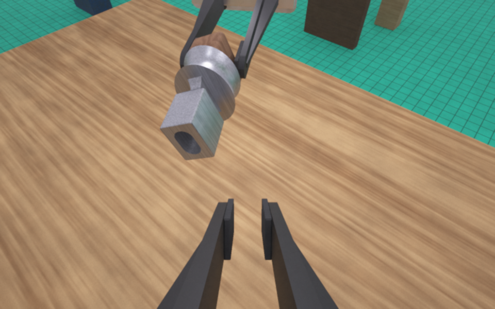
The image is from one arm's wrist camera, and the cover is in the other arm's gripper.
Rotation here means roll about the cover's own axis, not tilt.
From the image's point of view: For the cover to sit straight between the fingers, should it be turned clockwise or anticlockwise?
clockwise
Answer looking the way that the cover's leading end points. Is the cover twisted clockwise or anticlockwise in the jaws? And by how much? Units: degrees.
clockwise, 20 degrees
